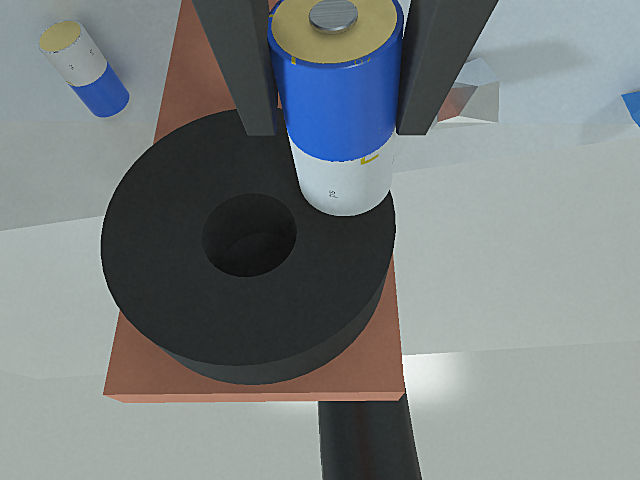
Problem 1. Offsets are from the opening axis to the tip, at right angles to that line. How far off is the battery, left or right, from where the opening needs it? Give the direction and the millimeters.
28.8 mm right

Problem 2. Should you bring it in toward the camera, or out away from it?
In toward the camera

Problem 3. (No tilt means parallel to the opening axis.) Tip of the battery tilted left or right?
Right

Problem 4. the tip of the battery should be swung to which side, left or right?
left

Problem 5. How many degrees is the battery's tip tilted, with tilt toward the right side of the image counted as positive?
4°
